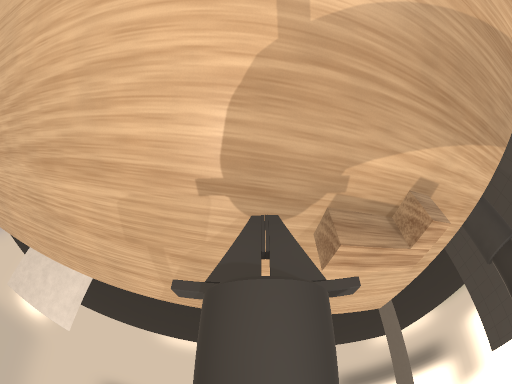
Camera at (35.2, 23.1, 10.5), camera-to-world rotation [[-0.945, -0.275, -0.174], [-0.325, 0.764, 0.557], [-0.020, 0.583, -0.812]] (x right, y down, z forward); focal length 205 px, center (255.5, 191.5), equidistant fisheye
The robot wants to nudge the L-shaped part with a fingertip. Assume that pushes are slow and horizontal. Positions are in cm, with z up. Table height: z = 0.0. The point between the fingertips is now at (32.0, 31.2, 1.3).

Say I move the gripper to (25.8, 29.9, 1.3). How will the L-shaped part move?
It slides along with almost no turn.
